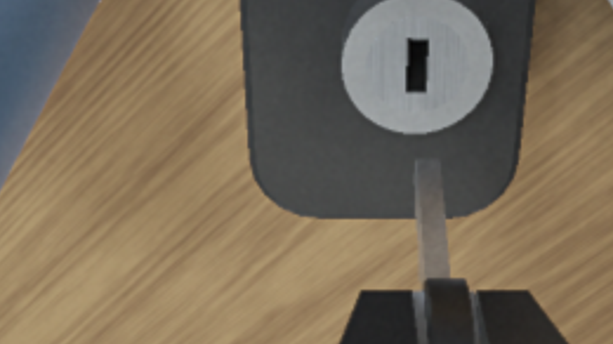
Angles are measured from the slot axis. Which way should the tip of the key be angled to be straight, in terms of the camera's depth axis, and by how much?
Away from the camera, 5°
